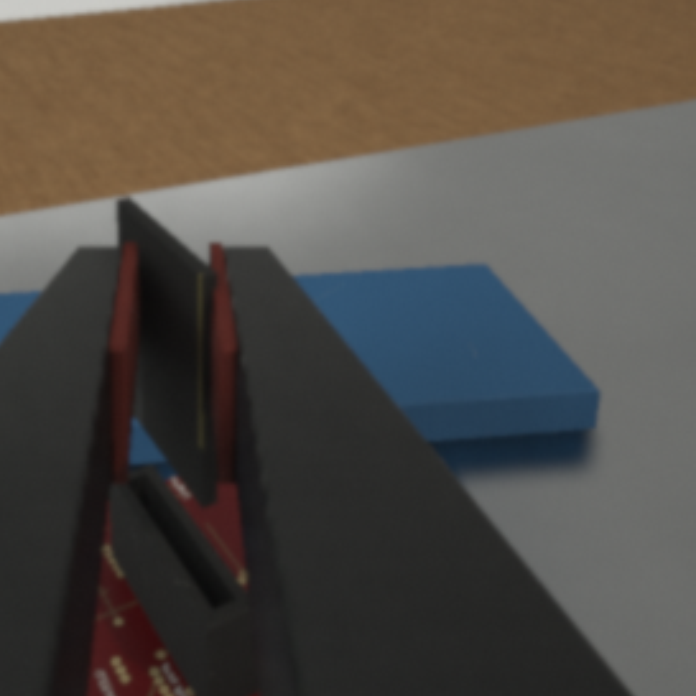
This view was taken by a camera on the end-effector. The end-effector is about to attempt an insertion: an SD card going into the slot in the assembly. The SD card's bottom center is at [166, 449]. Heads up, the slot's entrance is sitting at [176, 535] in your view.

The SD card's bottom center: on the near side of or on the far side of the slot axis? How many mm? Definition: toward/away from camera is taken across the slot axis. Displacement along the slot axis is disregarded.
5.2 mm to the far side
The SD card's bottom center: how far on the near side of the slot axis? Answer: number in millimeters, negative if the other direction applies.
-5.2
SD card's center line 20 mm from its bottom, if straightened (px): [163, 316]
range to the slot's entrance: 13.4 cm
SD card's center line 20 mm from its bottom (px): [164, 317]
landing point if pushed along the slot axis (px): [167, 507]
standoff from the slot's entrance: 9.3 mm
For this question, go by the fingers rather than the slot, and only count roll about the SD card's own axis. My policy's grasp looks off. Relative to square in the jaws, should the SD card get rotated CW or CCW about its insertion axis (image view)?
CW
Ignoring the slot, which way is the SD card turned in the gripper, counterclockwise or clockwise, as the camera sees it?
It's turned counterclockwise in the gripper.
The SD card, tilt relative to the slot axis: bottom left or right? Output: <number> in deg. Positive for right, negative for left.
-0.3
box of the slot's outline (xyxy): [125, 473, 237, 610]
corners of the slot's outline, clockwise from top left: [125, 481], [146, 473], [237, 599], [212, 610]
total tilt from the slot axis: 0.8 deg
